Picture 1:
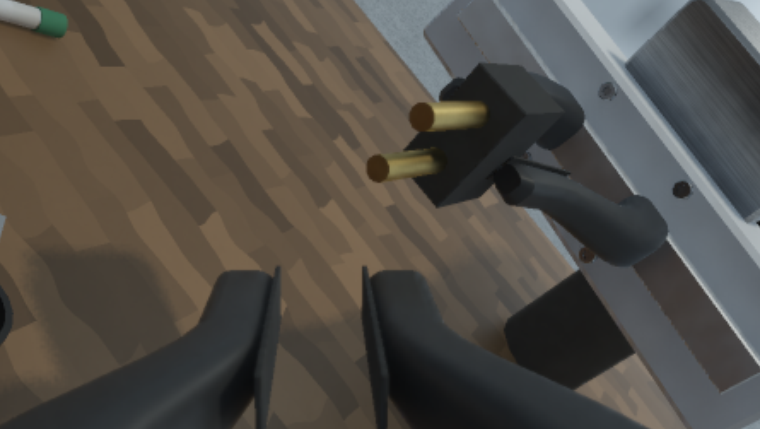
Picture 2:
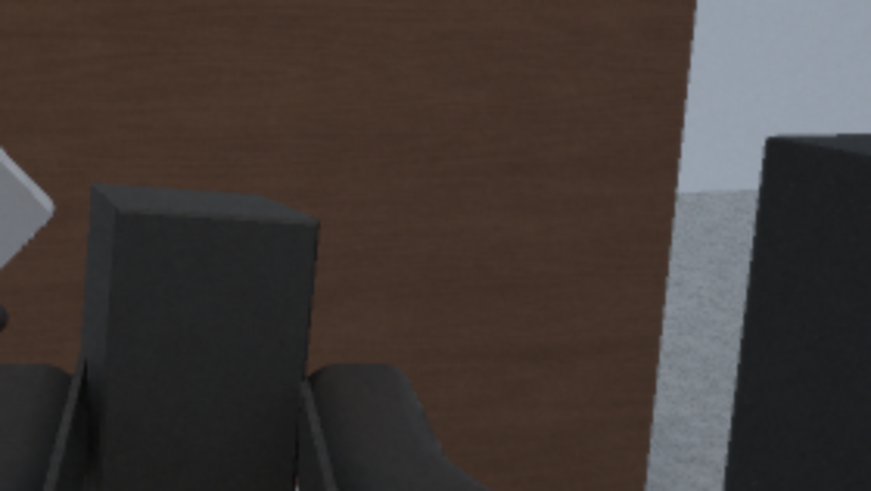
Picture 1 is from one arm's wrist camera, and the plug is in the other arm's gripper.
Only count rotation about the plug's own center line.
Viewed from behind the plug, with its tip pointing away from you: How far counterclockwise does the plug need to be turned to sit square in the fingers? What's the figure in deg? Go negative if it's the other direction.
4.5

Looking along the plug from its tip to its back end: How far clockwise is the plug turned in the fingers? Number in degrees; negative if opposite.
-4.5
